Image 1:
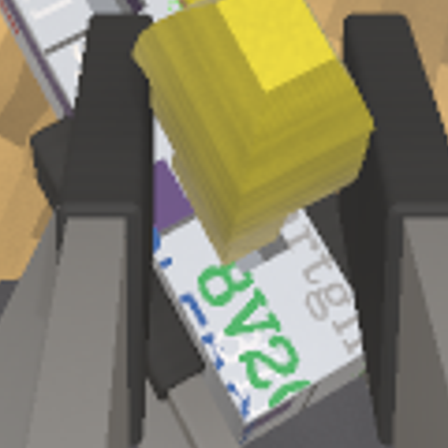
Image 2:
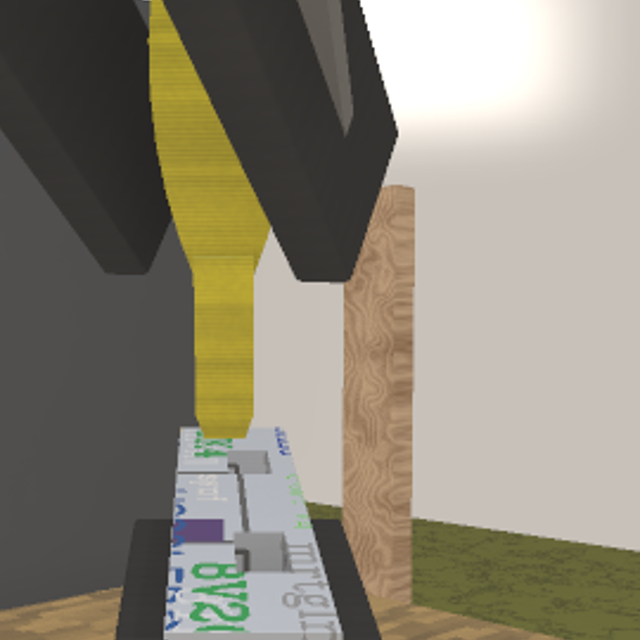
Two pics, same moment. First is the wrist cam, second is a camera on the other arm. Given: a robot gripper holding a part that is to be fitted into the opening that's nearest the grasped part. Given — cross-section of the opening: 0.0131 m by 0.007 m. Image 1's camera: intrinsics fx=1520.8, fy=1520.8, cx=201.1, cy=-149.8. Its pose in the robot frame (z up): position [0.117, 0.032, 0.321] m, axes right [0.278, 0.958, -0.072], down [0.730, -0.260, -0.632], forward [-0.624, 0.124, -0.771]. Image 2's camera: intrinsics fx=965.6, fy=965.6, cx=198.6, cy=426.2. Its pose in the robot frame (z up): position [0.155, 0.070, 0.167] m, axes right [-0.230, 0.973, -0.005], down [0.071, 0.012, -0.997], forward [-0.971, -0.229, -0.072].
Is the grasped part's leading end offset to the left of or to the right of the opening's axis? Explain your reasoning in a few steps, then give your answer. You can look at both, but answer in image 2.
Leading end at x=225, y=425, opening at x=261, y=551
Gap along the axis ≈ 17.7 mm
Pushed straight in, it lands at x=224, y=557
Its miss has a component of 36.9 px to the left
Scale that way ≈ 7.71 px/mm
Offset = 36.9 / 7.71 = 4.8 mm
=> left
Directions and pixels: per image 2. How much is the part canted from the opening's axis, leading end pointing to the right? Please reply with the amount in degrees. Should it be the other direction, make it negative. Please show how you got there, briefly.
Leading end at x=225, y=425
30 mm back along its center line: x=223, y=175
If it were straight, that would be at x=226, y=174
The difference has a component of 2.8 px to the left
At about 8.76 px/mm, that's 2.8 / 8.76 = 0.3 mm
Its tail end leans asin(0.3 / 30) = 1° that way, so its leading end points to the right
=> +1
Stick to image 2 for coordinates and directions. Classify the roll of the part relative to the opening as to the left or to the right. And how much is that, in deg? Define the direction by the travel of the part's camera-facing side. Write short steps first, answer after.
Across its leading end, its midline runs from x=205, y=425 to x=244, y=425
Matched to the opening, that would run from x=205, y=425 to x=244, y=424
So it's rolled about 2° to the left
=> left, 2°
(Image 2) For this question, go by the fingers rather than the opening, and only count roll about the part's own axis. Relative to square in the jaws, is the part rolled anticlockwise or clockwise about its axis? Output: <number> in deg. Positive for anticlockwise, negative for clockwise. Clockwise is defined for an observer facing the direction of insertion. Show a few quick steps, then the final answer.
Across its leading end, its midline runs from x=205, y=425 to x=244, y=425
Square in the fingers, that would run from x=208, y=422 to x=242, y=428
So it's rolled about 28° anticlockwise
=> +28
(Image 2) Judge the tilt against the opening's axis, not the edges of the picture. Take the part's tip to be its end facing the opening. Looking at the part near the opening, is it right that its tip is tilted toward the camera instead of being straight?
No
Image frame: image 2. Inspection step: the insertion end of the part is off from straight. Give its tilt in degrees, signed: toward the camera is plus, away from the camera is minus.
-4°
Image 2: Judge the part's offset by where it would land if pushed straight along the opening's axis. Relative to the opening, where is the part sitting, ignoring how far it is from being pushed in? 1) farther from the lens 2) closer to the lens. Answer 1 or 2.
2
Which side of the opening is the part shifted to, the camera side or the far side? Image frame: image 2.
The camera side, 2.2 mm.
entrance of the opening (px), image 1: x=240, y=216
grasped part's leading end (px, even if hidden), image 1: x=220, y=209
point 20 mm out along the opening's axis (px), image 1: x=249, y=168
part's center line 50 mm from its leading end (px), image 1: x=259, y=83
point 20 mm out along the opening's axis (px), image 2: x=264, y=403
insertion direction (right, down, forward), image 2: [0.00, 0.96, 0.28]
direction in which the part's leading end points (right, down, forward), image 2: [0.02, 0.94, 0.34]
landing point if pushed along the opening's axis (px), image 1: x=214, y=248
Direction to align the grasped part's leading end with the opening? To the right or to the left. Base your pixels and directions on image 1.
right
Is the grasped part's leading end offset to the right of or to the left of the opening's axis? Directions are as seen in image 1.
left
